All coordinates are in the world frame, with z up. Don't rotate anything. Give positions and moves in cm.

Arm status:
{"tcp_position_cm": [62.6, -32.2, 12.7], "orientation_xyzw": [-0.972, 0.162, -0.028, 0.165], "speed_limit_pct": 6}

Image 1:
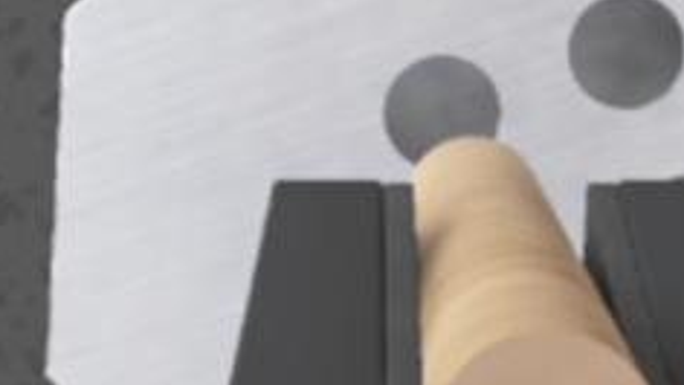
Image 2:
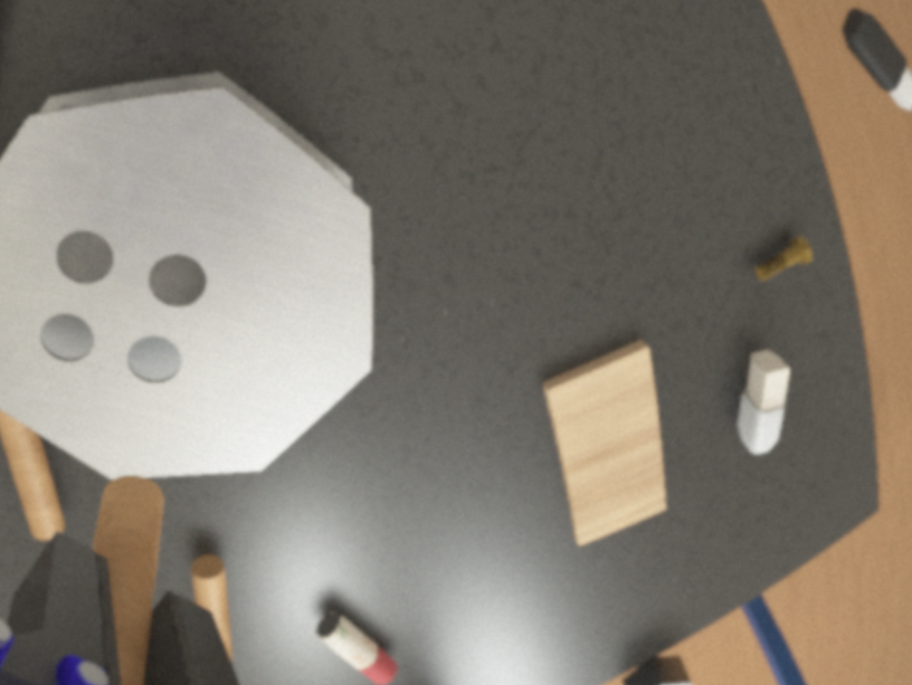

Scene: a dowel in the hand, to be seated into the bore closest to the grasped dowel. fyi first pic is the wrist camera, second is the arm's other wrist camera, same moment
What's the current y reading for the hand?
-32.2 cm

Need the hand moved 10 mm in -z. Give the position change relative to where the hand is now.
[0.0, 0.0, -1.0]
